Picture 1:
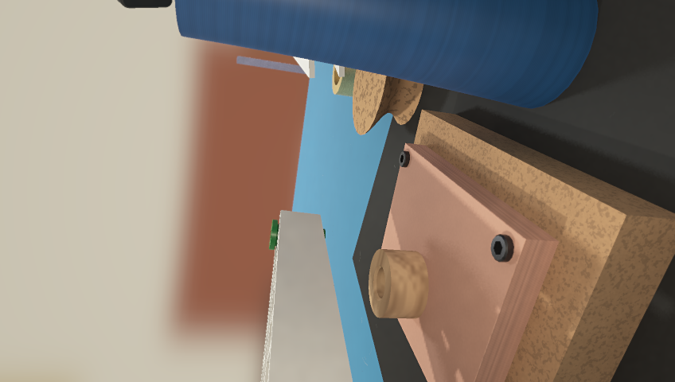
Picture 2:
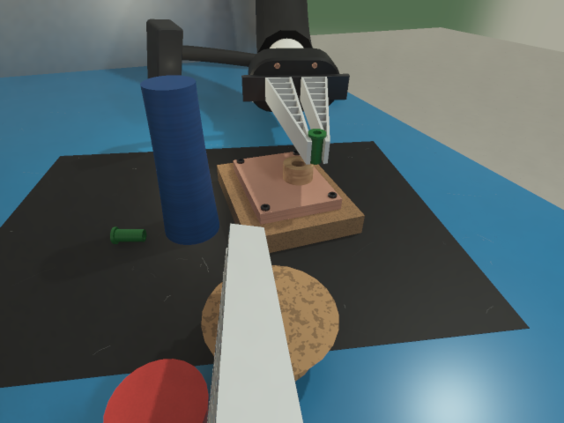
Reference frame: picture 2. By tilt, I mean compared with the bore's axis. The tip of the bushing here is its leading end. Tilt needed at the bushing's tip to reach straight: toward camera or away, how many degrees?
Toward, 3°
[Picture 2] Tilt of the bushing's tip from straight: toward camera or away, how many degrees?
Away, 3°
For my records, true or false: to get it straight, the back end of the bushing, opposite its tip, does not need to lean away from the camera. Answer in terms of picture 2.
False
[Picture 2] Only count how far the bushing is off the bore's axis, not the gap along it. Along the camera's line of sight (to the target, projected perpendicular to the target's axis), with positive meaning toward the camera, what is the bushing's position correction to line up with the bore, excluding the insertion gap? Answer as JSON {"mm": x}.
{"mm": -27}
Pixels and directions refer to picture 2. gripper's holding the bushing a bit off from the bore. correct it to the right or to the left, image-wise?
to the left
